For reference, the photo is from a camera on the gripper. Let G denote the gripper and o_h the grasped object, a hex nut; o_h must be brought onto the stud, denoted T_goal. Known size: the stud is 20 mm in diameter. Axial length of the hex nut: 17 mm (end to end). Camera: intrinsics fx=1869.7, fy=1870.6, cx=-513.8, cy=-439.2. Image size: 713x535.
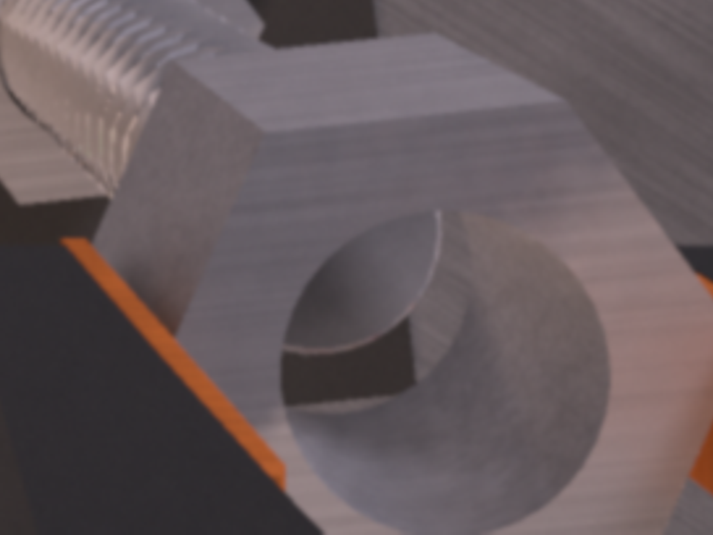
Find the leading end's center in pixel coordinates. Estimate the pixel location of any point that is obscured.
(327, 270)

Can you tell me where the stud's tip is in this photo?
(318, 230)

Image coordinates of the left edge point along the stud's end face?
(199, 230)

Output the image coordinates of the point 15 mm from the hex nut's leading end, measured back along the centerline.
(429, 360)

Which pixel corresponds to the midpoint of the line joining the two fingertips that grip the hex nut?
(346, 326)

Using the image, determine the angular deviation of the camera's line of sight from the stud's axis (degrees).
29°

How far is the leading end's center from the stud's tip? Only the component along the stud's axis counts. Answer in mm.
9.9 mm

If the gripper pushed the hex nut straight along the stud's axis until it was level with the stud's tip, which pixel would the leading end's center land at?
(269, 221)

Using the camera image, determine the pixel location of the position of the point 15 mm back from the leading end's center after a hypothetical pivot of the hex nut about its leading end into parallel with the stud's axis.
(433, 360)

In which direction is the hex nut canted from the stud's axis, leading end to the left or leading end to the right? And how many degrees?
Right, 1°

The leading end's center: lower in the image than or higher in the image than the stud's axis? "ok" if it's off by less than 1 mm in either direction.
ok
